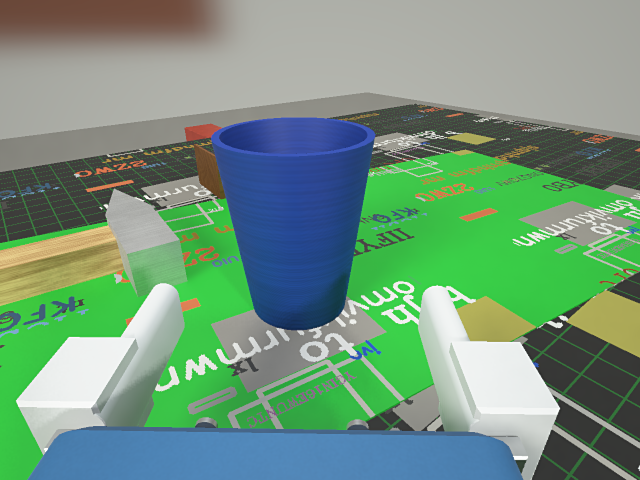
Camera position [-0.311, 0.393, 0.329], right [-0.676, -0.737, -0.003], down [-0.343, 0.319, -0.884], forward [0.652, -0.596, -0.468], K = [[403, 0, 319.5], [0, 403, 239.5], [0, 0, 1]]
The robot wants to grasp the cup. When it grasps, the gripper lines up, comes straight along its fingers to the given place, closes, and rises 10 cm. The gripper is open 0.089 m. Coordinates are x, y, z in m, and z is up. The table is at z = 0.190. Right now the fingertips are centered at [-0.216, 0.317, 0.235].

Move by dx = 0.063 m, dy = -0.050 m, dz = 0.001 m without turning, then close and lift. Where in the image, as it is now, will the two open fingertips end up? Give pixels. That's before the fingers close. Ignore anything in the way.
[215, 218] and [377, 218]

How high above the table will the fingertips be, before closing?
0.046 m

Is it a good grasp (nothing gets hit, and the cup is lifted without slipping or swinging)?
Yes
